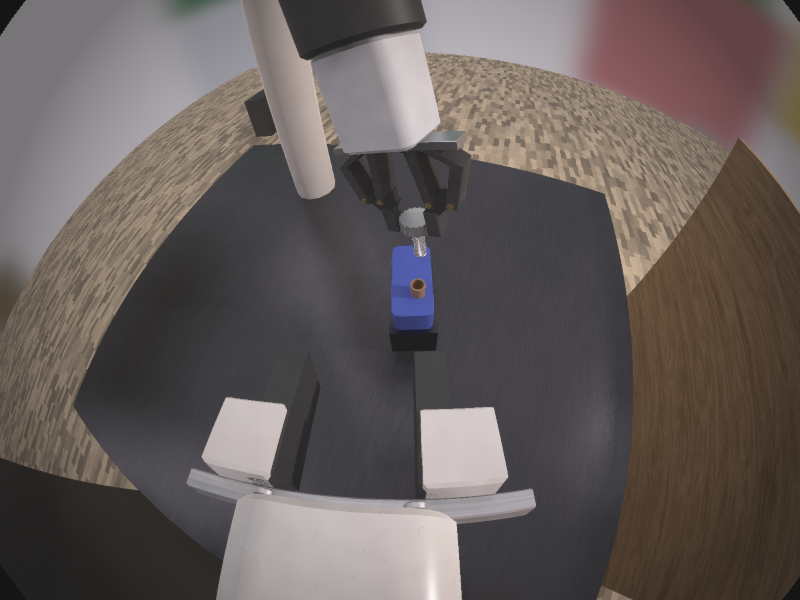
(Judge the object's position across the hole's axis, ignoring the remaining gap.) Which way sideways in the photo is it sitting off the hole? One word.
right

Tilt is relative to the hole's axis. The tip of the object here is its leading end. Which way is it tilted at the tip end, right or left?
right

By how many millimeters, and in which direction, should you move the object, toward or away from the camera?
3.6 mm toward the camera

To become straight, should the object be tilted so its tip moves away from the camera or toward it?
It should be tilted so its tip moves away from the camera.

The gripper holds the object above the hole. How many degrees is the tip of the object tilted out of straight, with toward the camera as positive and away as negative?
+4°

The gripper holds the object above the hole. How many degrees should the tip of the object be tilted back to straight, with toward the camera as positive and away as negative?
-4°
